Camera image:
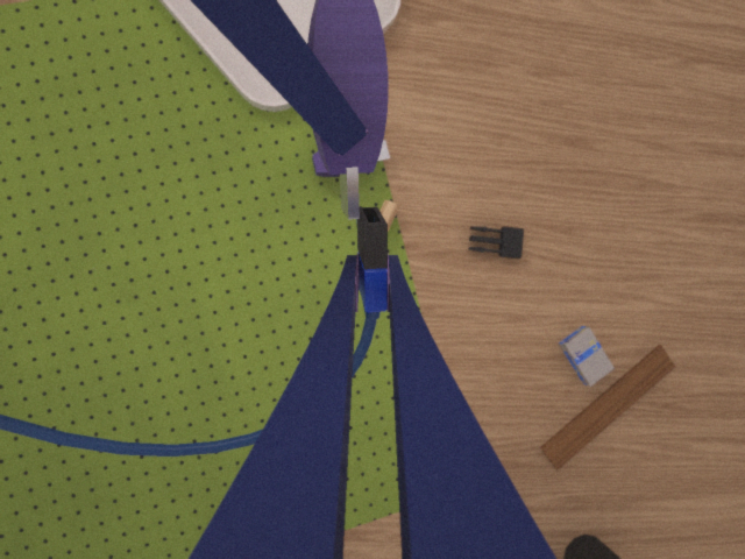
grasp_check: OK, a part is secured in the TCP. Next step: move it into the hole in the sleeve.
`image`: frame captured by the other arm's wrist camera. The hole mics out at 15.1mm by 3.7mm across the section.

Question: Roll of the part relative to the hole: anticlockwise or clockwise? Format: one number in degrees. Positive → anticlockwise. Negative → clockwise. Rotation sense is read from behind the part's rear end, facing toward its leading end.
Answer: 4
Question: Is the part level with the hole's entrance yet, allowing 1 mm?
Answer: Yes
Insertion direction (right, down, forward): [0.01, 0.91, 0.41]
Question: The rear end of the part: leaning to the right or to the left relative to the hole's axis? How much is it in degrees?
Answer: 0°
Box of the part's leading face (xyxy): [341, 208, 359, 219]
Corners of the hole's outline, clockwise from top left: (362, 208), (373, 208), (381, 221), (368, 222)
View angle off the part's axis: 77°
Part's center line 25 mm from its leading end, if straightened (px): (347, 128)
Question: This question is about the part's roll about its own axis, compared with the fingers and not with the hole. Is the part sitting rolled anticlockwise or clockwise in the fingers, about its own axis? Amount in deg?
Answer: 4° anticlockwise
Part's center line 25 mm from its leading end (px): (346, 128)
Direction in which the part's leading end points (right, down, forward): [0.02, 0.93, 0.36]
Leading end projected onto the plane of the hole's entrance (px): (350, 216)
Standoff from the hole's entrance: 0.0007 m
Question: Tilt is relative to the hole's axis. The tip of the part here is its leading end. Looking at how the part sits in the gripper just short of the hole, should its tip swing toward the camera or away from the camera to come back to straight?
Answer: Its tip should swing 3° away from the camera.
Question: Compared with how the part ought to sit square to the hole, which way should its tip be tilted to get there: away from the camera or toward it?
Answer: Away from the camera
